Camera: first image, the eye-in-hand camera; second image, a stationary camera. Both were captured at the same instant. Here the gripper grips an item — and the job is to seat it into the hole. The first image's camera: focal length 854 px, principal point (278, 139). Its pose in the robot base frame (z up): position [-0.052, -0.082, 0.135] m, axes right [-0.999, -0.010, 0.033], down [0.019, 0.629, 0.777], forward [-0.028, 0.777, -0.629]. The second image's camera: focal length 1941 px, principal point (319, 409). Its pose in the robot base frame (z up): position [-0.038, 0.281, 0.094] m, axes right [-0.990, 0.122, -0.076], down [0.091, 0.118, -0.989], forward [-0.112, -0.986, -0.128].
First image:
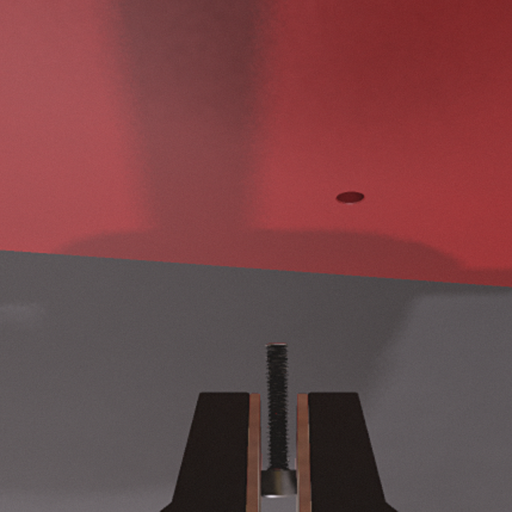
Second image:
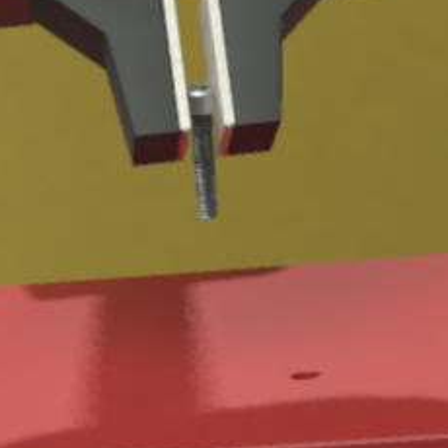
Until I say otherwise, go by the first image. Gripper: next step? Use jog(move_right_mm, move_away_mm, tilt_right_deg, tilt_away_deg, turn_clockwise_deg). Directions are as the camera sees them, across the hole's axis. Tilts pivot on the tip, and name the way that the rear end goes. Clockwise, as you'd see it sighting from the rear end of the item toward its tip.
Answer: jog(10.4, 4.9, 0, -11, 0)
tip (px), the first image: (276, 343)
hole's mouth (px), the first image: (350, 198)
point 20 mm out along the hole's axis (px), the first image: (356, 334)
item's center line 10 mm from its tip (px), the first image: (278, 427)
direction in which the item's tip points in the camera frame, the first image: [-0.02, -0.95, 0.32]
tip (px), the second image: (208, 215)
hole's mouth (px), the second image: (305, 375)
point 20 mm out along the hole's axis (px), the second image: (292, 231)
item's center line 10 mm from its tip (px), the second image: (203, 145)
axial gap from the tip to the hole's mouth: 22.6 mm
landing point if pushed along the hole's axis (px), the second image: (224, 376)
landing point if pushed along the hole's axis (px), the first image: (276, 184)

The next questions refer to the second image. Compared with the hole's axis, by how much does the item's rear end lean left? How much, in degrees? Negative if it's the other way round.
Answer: -2

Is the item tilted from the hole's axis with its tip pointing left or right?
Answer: left
